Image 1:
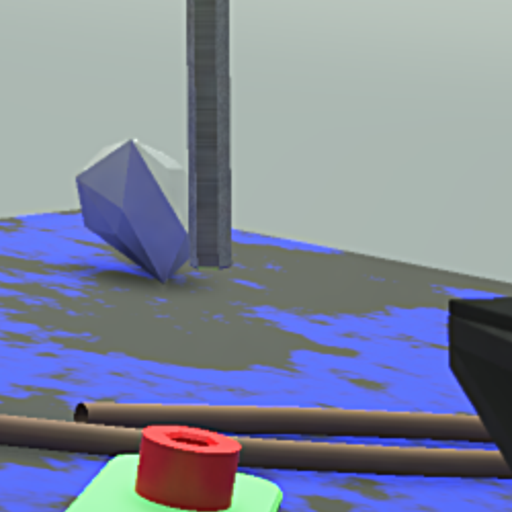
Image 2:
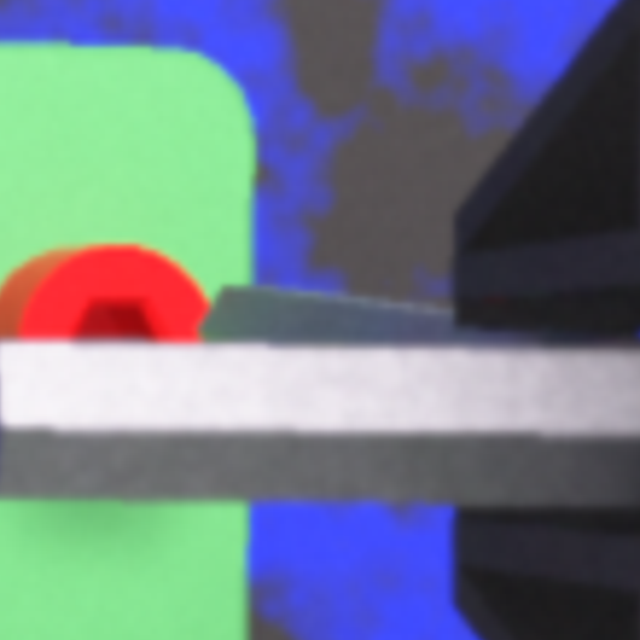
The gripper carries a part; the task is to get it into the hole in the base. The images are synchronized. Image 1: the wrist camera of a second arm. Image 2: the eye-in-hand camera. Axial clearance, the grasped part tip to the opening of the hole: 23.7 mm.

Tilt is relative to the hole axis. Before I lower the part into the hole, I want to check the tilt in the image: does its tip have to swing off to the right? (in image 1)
No
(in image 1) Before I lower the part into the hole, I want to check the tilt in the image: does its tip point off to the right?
Yes
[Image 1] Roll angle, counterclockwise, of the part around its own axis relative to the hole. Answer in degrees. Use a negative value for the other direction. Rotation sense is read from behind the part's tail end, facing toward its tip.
0
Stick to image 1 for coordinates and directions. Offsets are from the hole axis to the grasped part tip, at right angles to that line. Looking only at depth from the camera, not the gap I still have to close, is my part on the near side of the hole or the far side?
It's on the far side.
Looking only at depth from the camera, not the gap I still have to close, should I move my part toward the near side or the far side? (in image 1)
Toward the near side.
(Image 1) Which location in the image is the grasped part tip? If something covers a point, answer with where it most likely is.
(210, 267)
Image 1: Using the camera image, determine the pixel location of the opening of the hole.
(191, 438)
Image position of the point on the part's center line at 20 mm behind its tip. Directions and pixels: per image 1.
(208, 122)
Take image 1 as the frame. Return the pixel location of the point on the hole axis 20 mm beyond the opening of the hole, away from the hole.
(212, 296)
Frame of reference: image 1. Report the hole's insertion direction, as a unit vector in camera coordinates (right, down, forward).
[-0.14, 0.99, 0.04]
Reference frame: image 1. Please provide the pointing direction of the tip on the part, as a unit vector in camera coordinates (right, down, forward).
[0.01, 1.00, 0.05]
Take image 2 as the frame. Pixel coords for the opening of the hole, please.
(119, 350)
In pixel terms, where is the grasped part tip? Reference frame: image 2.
(245, 330)
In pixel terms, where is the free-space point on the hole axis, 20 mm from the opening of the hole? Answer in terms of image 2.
(238, 354)
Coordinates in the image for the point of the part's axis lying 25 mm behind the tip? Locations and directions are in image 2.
(362, 353)
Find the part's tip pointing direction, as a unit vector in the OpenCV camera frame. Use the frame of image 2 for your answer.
[-0.10, -0.07, 0.99]
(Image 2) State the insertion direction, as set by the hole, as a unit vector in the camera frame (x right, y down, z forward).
[-0.26, -0.03, 0.97]
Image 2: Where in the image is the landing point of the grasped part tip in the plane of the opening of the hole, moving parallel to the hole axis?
(104, 328)
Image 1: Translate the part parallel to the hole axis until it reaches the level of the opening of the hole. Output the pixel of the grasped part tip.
(185, 435)
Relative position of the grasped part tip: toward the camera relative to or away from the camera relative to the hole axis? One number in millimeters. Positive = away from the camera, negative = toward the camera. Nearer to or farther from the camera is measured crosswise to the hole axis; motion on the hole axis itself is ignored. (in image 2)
-1.1
